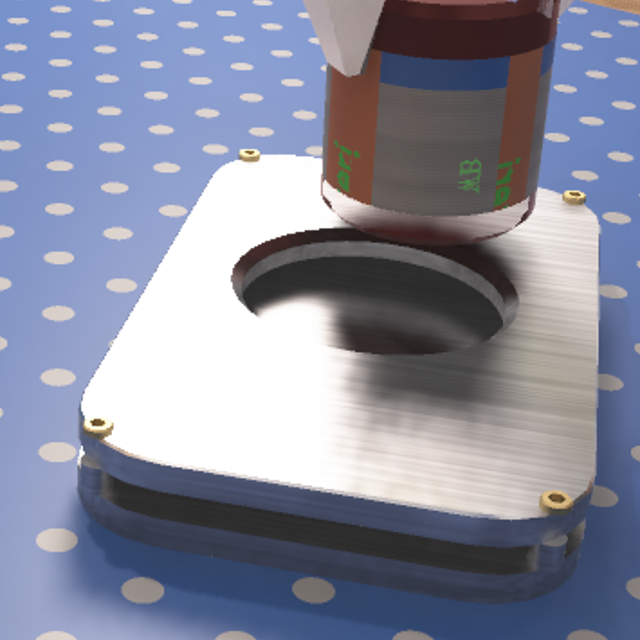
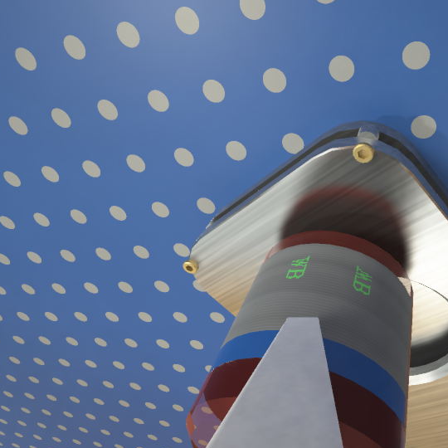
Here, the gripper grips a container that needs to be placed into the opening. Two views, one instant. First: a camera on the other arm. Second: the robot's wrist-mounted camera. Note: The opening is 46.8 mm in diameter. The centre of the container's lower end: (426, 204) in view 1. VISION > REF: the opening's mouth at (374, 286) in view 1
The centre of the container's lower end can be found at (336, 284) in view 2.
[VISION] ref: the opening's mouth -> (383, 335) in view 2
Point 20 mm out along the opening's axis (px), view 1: (386, 181)
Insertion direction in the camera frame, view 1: [-0.04, 0.88, 0.48]
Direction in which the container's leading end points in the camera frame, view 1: [0.00, 0.87, 0.49]
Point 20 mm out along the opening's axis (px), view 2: (376, 398)
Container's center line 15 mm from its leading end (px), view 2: (324, 331)
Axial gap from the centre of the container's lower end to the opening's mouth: 5.3 mm
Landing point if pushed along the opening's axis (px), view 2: (340, 270)
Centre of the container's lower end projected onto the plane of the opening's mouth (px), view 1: (422, 230)
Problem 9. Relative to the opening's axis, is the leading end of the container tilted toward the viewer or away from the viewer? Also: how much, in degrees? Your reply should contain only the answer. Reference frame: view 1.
Away, 1 degree
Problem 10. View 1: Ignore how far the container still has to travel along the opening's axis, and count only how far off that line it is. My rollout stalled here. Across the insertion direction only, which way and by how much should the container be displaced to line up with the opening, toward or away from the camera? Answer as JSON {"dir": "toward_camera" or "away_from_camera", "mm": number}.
{"dir": "toward_camera", "mm": 27.1}
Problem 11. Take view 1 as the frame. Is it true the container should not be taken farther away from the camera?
Yes
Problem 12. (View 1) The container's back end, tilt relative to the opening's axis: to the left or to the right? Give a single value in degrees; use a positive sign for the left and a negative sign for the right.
2
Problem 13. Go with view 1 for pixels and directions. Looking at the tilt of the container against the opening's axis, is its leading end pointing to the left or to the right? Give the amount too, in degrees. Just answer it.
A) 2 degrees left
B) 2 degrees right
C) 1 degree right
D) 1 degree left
B
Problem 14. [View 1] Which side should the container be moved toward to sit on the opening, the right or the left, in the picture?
left
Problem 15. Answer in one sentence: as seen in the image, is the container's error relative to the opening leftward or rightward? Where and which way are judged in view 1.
Its error is rightward.
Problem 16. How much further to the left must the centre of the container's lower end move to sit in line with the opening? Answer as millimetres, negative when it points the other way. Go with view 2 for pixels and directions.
-15.3
